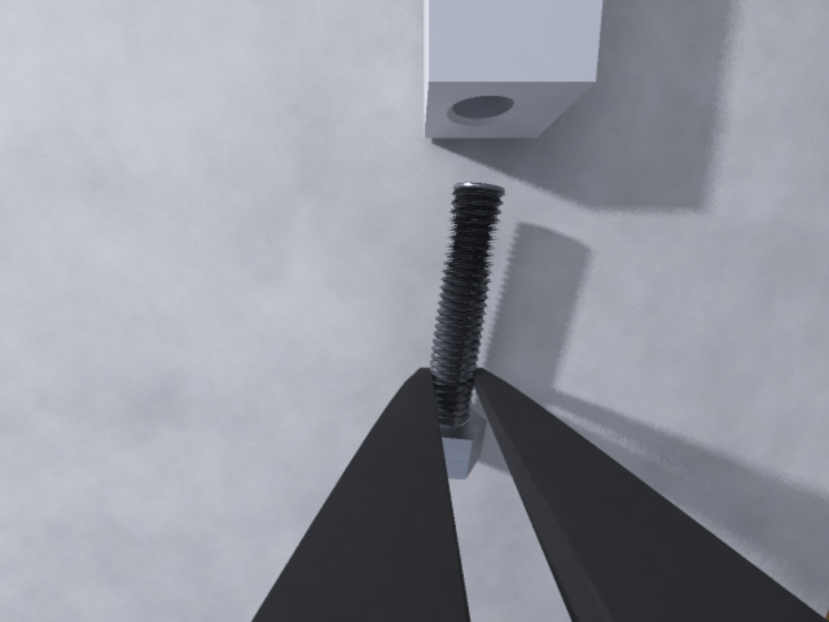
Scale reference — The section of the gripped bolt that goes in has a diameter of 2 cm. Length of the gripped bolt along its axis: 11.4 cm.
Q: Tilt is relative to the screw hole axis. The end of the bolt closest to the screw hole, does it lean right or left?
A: It leans right.
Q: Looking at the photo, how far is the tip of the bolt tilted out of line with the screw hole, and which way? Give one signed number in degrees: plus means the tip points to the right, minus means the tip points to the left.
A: 7°
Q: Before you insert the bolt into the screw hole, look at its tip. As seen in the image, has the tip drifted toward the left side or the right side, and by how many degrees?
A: The right side, 7 degrees
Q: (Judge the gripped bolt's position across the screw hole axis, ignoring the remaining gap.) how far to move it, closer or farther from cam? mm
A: closer, 2 mm
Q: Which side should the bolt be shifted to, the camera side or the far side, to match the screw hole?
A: The camera side, 2 mm.
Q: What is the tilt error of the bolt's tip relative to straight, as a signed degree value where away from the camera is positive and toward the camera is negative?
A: -2°
